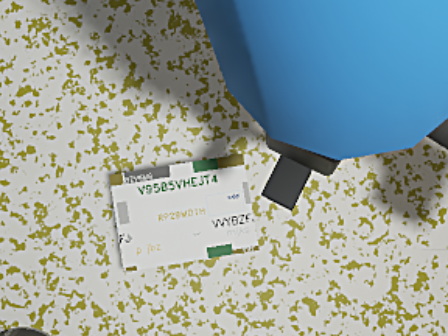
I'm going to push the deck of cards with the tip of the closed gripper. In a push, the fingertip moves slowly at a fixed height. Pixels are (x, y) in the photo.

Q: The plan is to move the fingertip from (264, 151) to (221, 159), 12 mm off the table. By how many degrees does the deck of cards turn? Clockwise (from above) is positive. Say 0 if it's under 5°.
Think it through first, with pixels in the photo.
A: In the photo, it goes mostly left.
The center of mass is at (183, 211).
The push's line passes above the center of mass.
Pushing left, above the center of mass, turns it counterclockwise.
Answer: -16
